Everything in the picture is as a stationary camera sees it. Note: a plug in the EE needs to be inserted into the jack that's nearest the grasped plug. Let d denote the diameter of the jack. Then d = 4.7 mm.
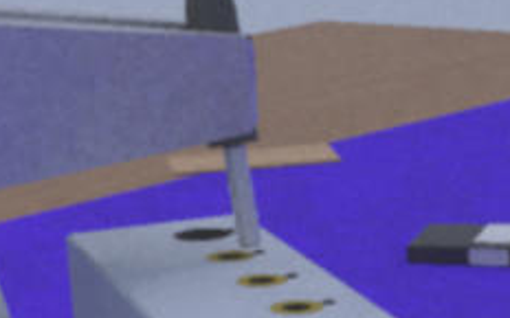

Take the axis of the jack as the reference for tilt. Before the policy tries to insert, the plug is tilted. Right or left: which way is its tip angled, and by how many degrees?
Right, 5 degrees
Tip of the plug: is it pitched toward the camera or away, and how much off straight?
Toward, 6°
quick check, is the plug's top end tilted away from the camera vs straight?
yes
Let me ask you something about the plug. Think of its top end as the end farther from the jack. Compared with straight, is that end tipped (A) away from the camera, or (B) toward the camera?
A
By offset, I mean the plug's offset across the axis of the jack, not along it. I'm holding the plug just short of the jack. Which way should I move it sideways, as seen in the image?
Left.
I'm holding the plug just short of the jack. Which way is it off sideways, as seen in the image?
Right.
